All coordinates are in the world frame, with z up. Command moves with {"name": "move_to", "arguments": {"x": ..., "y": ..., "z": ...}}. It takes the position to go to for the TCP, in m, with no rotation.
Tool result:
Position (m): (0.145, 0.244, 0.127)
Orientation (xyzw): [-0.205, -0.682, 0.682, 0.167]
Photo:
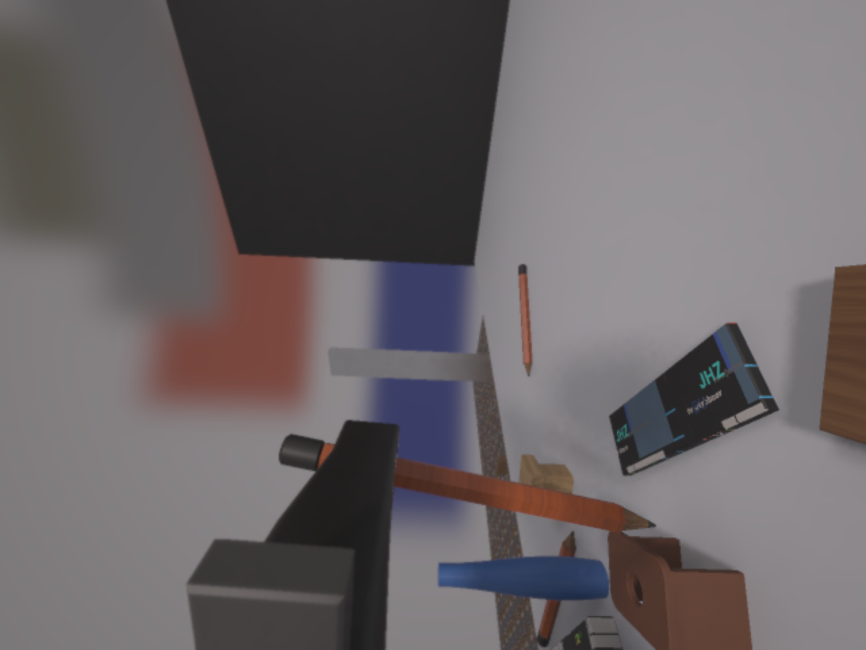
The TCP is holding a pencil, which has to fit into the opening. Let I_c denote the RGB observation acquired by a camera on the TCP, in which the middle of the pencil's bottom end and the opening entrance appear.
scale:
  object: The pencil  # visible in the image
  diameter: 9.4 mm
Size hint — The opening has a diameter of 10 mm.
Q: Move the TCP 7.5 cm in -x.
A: {"name": "move_to", "arguments": {"x": 0.070, "y": 0.244, "z": 0.127}}
